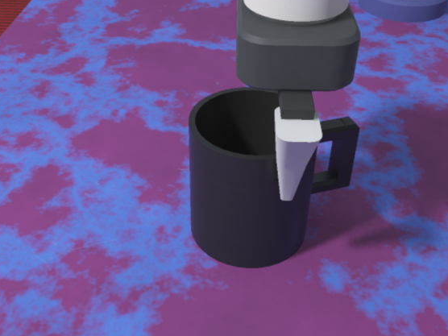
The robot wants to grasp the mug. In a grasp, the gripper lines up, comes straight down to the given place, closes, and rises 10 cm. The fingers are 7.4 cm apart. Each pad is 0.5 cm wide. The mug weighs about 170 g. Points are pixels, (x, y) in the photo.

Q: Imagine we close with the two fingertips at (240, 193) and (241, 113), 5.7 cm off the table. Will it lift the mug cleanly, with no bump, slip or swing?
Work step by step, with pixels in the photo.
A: Way in: clear.
The fingers overlap it by 2.0 cm from their tips.
Width at the pads: 6.8 cm
Once gripped, the pads press on it head-on.
Weight: about 170 g
Center of mass: (260, 181), 1.3 cm horizontally from the middle of where it's gripped
The pads can hold that.
Answer: Yes
